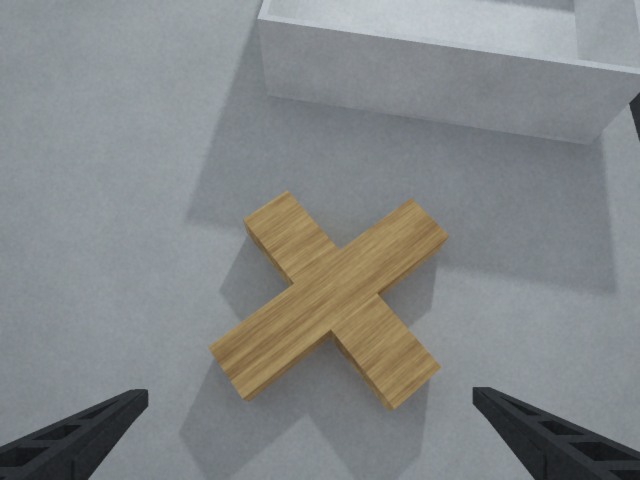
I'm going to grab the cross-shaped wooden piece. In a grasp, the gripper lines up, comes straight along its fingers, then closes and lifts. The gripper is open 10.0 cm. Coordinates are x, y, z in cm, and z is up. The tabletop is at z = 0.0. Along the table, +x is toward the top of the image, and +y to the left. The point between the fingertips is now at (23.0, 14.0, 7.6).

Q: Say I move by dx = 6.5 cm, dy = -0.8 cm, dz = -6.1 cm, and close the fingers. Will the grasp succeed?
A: Yes.
